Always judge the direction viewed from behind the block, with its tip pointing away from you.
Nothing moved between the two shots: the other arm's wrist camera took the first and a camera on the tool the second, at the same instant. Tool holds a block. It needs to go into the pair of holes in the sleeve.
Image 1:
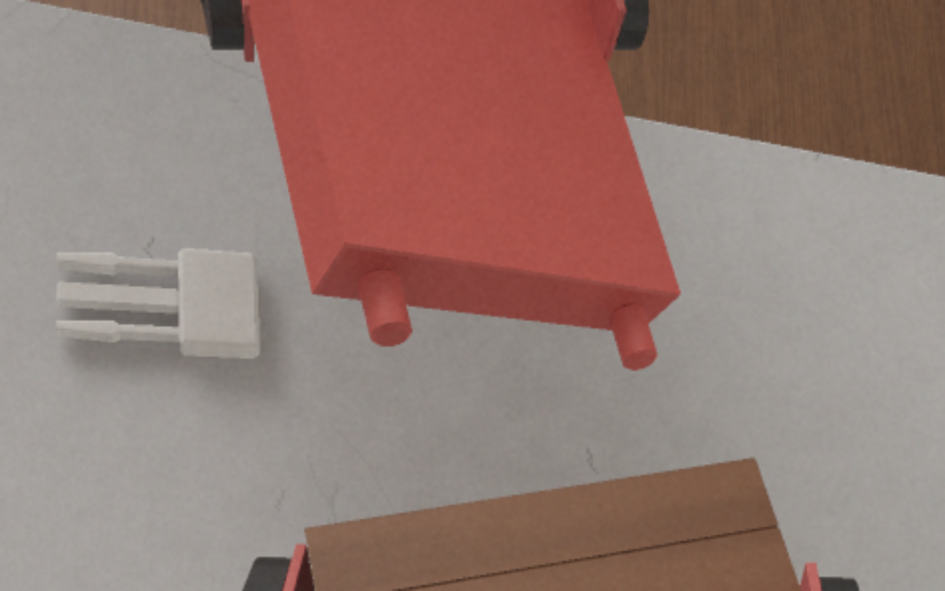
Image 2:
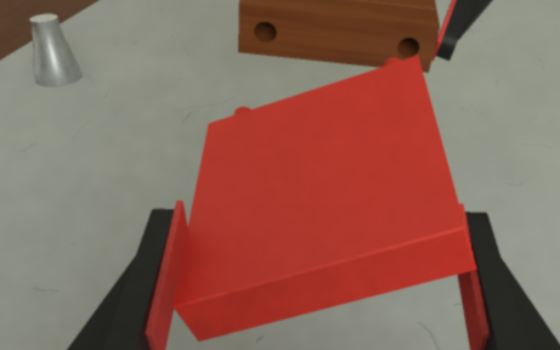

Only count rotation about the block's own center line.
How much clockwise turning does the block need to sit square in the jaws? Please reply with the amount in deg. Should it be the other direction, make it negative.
20
